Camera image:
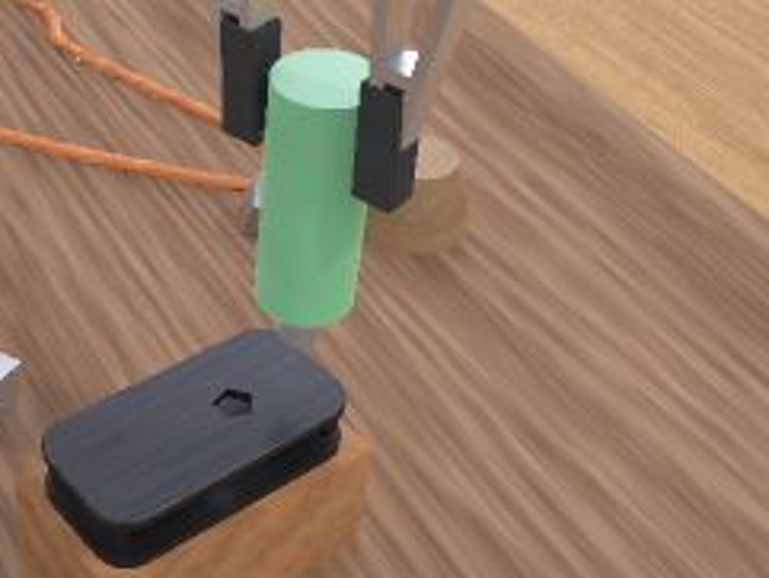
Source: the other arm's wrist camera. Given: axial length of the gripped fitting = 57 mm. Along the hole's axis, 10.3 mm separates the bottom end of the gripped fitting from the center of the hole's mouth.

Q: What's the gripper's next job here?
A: Shift the gripped fitting 1.15 cm to the left and 0.91 cm toward the viewer. Then guide it straight in.
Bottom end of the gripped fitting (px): (299, 337)
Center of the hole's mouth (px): (234, 403)
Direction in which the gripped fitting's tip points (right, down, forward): [-0.03, 0.72, 0.69]
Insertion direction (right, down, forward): [-0.03, 0.72, 0.69]
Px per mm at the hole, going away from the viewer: 3.6
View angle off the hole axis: 45°
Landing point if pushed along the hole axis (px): (295, 375)
